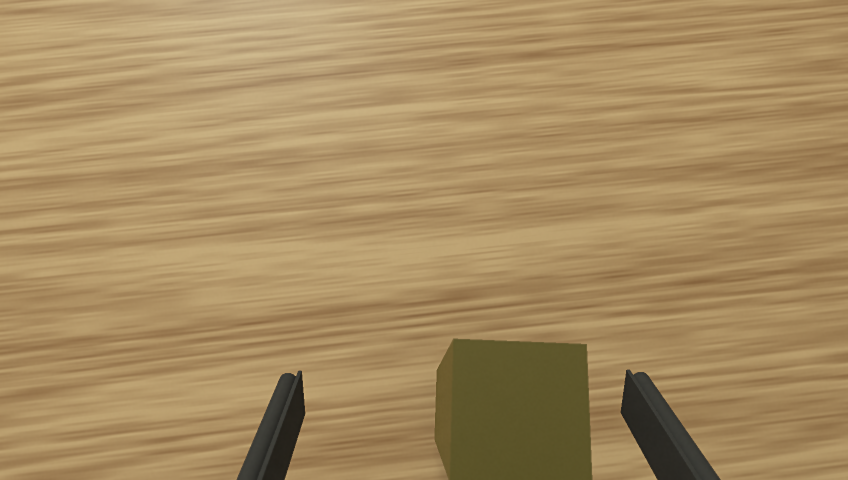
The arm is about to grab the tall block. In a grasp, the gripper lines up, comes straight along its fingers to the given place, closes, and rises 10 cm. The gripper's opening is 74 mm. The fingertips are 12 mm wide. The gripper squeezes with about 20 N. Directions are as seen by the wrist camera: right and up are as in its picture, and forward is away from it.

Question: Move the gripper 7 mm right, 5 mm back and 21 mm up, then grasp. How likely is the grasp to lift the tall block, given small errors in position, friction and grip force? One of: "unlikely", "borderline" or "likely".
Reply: likely

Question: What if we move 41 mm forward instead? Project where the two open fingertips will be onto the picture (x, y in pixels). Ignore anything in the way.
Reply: (332, 355) and (575, 355)
